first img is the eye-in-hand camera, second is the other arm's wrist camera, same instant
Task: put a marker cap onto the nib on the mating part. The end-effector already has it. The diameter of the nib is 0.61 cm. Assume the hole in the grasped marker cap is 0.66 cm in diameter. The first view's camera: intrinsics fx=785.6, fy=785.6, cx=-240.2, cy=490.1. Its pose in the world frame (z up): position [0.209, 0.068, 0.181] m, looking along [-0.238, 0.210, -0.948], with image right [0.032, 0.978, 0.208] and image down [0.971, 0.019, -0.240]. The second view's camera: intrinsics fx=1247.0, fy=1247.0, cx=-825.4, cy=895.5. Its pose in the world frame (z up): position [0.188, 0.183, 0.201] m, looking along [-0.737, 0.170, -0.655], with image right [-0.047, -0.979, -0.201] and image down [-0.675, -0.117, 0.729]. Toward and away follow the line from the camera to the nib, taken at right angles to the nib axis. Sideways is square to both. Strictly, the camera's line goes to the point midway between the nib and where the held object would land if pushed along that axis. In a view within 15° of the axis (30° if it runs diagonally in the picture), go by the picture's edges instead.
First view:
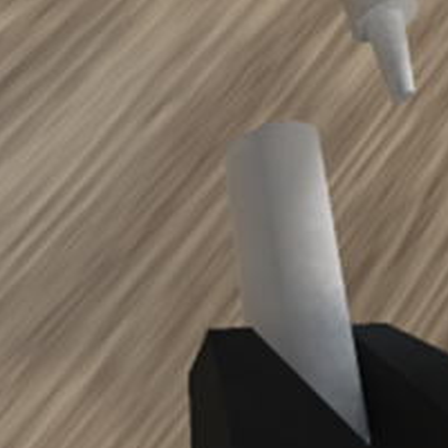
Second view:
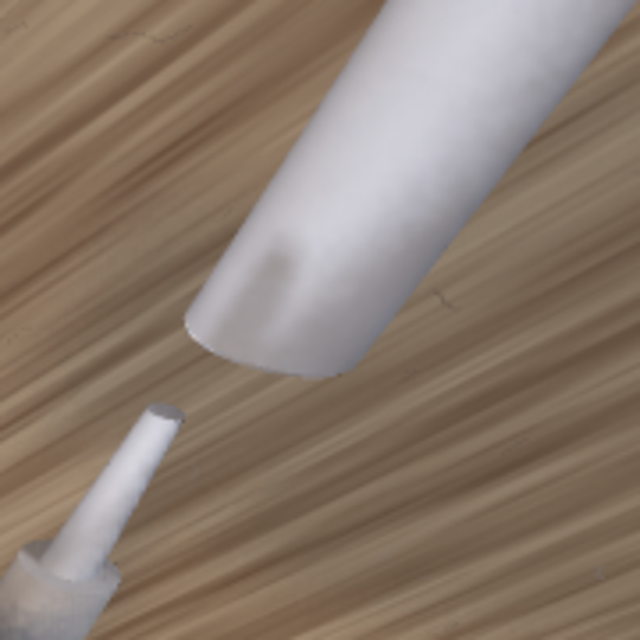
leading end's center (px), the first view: [269, 147]
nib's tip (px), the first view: [403, 97]
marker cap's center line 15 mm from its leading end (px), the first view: [287, 270]
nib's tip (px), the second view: [166, 411]
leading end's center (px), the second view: [265, 343]
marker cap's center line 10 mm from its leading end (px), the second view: [404, 145]
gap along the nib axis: 0.3 mm
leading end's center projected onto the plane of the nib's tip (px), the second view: [262, 348]
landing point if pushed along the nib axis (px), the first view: [268, 145]
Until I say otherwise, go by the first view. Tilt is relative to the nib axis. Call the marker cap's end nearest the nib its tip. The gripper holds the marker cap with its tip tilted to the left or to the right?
The tip is tilted to the right.
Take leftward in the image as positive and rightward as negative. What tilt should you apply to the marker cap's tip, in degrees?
1.6°
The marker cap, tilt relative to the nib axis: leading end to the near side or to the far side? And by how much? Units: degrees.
1.4 degrees to the far side
